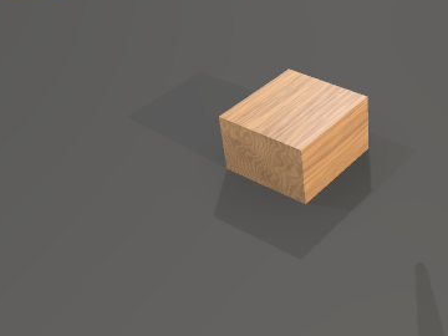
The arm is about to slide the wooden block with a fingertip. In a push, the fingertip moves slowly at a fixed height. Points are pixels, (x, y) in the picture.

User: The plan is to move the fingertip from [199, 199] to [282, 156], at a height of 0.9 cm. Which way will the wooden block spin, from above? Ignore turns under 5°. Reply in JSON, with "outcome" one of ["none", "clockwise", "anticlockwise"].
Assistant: {"outcome": "none"}

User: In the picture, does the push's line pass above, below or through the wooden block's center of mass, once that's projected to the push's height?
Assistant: Through it

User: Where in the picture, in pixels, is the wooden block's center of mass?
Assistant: [296, 133]

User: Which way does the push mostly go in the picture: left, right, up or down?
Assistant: right
